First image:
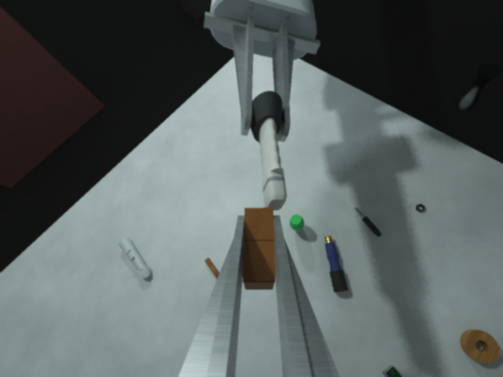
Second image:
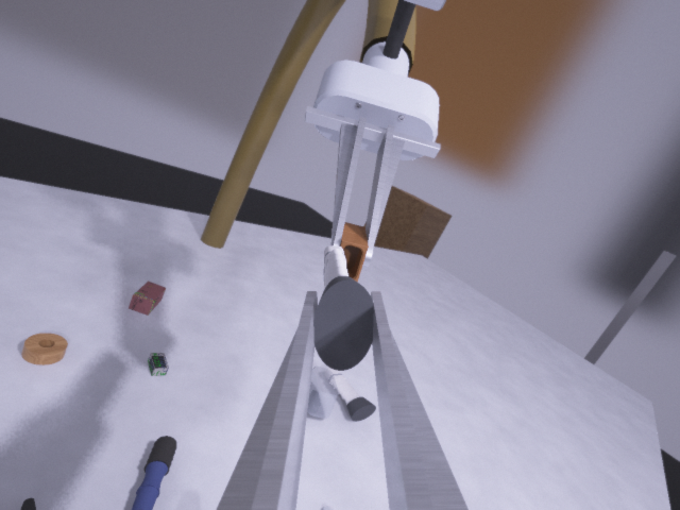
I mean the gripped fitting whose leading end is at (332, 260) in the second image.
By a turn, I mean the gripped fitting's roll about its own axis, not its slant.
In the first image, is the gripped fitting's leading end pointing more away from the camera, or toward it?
toward
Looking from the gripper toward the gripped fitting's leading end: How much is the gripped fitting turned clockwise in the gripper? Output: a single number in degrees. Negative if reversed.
+4
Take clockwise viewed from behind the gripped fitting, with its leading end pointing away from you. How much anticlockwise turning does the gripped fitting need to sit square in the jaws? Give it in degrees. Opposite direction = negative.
+4
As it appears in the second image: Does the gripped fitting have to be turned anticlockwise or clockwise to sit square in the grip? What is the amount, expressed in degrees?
4° anticlockwise
